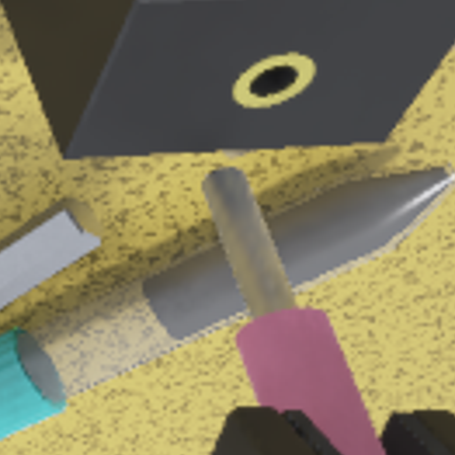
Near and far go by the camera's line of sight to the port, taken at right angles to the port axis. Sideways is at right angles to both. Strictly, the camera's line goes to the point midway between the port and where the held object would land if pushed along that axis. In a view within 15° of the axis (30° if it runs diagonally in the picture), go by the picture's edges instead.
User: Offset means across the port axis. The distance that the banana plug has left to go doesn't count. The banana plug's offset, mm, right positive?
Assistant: -7.6 mm
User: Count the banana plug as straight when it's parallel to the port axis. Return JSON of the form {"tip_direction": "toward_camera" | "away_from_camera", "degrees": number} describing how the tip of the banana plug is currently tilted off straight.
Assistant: {"tip_direction": "toward_camera", "degrees": 3}
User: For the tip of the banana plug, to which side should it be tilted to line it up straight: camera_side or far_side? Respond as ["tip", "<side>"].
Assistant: ["tip", "far_side"]
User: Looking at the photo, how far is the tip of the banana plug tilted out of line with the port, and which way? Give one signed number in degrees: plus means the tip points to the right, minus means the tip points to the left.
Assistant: 3°
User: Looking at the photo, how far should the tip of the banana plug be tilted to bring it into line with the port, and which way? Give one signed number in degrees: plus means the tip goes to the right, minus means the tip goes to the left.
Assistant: -3°
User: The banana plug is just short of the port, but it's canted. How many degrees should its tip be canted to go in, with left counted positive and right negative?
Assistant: +3°
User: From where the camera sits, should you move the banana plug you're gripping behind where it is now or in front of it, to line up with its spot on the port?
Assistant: In front
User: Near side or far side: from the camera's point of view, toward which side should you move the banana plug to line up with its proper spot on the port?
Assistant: Near side
